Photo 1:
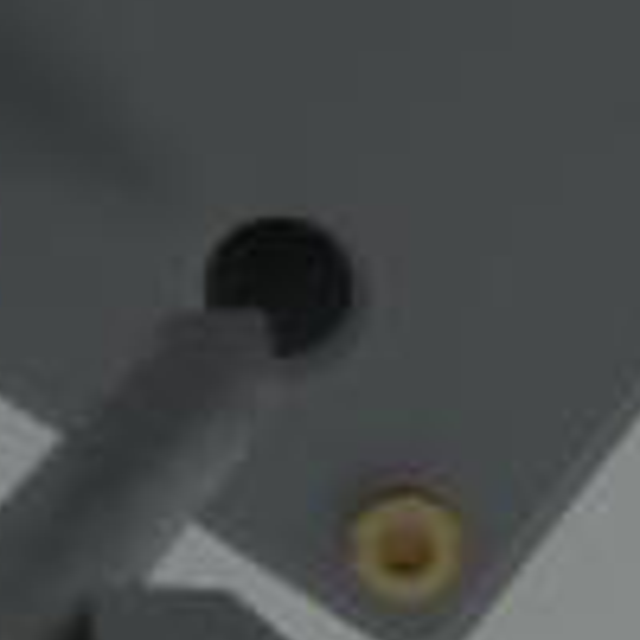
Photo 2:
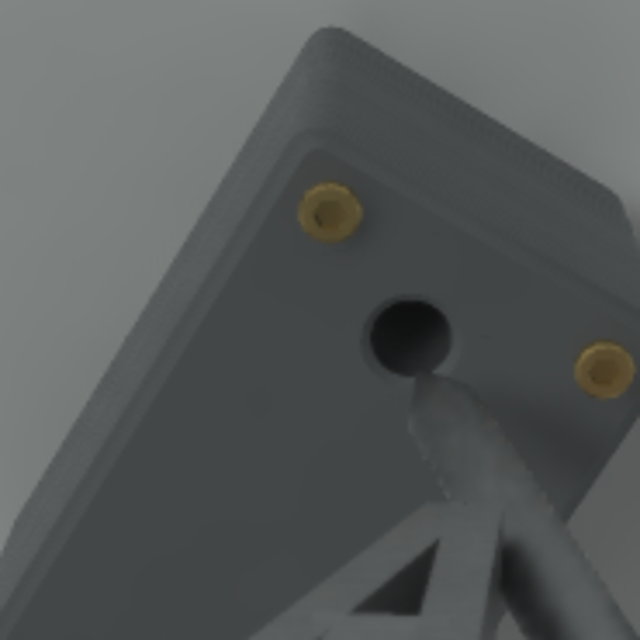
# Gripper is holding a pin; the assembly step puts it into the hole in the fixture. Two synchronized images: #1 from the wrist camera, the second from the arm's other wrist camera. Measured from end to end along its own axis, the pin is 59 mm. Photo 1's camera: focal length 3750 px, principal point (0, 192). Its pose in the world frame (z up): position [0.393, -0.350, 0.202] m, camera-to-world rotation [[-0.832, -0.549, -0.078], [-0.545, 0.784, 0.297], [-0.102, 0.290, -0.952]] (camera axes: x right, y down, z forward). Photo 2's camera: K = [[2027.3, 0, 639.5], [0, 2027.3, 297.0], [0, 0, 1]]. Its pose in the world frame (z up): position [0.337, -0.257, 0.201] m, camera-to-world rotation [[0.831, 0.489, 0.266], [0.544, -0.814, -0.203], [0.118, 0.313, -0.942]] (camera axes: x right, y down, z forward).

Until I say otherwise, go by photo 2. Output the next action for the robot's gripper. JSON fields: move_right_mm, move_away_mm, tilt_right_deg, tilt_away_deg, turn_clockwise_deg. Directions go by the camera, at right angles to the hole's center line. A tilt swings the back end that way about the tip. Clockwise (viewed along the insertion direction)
{"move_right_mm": -0.7, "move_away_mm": -0.8, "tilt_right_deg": -11, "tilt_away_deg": -1, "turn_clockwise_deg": 0}
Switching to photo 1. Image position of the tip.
(257, 317)
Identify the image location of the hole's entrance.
(276, 293)
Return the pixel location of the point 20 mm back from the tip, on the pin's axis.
(134, 468)
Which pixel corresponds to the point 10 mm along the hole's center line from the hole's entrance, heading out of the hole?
(269, 368)
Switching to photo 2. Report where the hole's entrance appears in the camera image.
(411, 341)
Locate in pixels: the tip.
(421, 374)
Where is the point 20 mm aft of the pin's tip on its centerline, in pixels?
(482, 475)
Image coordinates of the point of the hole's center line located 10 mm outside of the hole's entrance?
(413, 385)
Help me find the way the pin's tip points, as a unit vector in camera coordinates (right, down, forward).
[-0.31, -0.32, 0.89]
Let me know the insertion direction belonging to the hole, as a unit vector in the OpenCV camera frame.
[-0.12, -0.31, 0.94]
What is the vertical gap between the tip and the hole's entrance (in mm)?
5.7
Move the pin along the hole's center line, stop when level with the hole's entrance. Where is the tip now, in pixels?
(419, 350)
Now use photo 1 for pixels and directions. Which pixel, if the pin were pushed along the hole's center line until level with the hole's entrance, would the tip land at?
(262, 276)
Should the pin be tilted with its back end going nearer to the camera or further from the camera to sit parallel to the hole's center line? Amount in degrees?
0°
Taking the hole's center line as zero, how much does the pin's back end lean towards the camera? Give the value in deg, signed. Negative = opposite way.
0
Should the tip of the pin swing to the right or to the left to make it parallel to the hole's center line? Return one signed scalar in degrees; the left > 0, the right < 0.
+12
